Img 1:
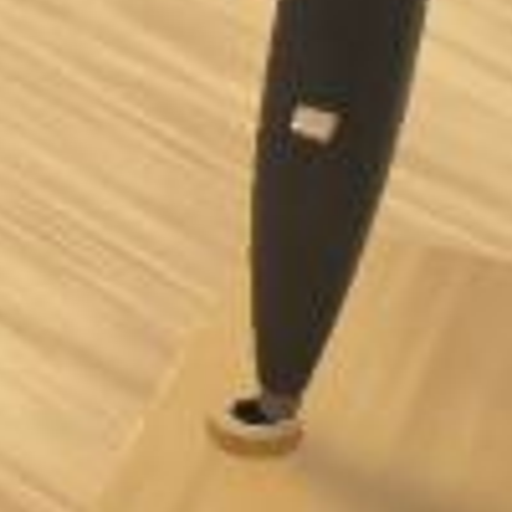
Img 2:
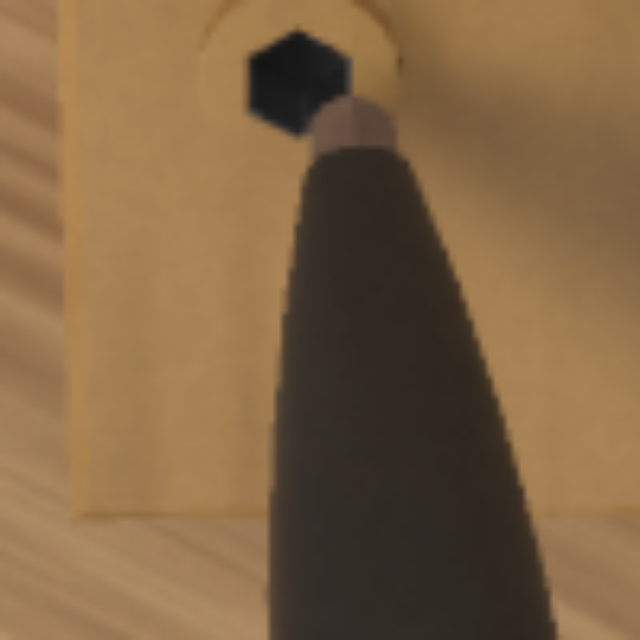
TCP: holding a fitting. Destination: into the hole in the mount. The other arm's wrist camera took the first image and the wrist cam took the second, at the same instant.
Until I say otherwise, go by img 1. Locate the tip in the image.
[278, 411]
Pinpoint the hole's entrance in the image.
[256, 411]
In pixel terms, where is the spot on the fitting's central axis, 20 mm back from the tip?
[305, 263]
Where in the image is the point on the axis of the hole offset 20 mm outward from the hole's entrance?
[280, 224]
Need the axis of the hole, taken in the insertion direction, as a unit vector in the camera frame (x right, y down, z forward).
[-0.02, 0.80, 0.60]
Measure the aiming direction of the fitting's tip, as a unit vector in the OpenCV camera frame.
[0.01, 0.60, 0.80]
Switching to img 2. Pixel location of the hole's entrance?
[298, 84]
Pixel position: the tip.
[349, 117]
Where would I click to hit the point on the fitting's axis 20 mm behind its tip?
[384, 430]
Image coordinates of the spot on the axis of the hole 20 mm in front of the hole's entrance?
[283, 275]
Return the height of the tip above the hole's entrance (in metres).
0.0013
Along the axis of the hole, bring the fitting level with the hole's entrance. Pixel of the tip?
[349, 106]
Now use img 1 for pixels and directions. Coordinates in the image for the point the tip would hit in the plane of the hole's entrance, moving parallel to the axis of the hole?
[276, 422]
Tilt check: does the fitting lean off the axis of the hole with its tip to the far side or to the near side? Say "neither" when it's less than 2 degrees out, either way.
Far side
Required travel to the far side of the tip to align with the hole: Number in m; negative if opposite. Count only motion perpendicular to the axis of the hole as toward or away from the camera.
0.0015
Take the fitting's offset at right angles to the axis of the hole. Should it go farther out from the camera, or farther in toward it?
Farther out from the camera, 1.5 mm.
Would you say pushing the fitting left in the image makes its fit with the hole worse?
No
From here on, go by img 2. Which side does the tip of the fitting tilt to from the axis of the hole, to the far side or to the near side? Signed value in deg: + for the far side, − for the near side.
-16
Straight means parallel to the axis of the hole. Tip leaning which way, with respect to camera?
Toward the camera.
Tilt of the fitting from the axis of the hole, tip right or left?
Left
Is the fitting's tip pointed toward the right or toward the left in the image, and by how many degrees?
Toward the left, 6°
